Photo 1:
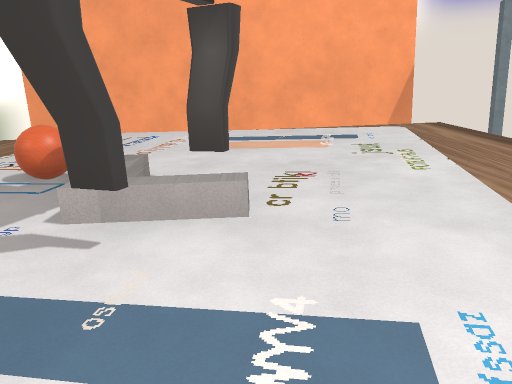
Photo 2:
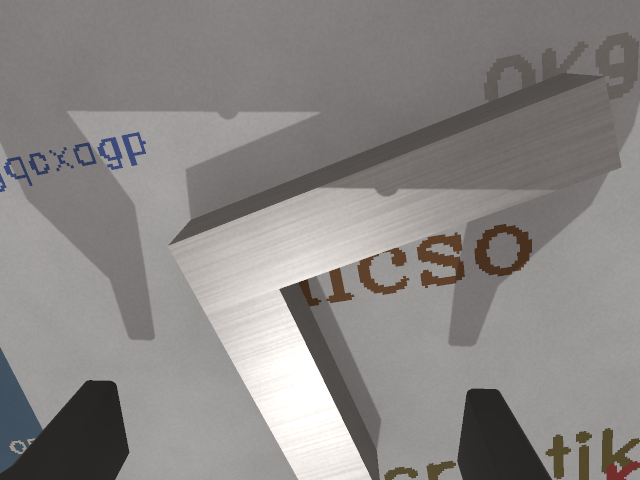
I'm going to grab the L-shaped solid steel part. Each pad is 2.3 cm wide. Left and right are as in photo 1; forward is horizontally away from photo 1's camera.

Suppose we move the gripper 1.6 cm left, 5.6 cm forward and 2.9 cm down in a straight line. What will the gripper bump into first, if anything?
The L-shaped solid steel part
